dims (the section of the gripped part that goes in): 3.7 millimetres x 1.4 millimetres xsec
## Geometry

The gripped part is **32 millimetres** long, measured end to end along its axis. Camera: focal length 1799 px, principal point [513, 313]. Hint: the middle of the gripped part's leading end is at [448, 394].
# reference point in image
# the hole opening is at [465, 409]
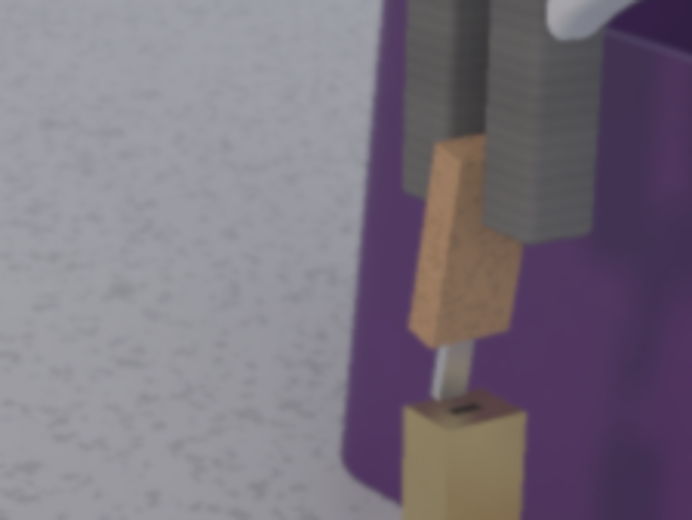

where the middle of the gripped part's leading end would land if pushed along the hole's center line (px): [448, 404]

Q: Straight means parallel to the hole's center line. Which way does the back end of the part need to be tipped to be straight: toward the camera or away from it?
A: The back end needs to be tipped away from the camera.

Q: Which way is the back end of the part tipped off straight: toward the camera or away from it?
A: The back end is tipped toward the camera.

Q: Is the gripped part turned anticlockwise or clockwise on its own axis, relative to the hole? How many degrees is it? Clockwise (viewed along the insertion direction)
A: Hard to tell from this view: probably between 28 degrees clockwise and 17 degrees anticlockwise. I'd look again from closer, or from another side.
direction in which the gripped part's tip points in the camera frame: [-0.15, 0.85, 0.51]
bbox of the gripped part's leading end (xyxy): [431, 388, 465, 401]
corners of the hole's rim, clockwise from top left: [447, 410], [475, 403], [483, 408], [455, 414]

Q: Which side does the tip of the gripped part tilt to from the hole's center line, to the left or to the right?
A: left

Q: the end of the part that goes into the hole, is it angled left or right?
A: left

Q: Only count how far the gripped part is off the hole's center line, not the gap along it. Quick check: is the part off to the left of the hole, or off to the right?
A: It's off to the left.

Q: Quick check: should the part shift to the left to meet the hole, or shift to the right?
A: It should shift to the right.

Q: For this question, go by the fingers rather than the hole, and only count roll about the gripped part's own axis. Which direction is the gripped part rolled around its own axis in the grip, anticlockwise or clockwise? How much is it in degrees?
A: Can't tell exactly from this view: somewhere between 36 degrees clockwise and 9 degrees anticlockwise. A closer look or another angle would help.
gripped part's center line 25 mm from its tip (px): [479, 204]
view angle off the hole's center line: 67 degrees
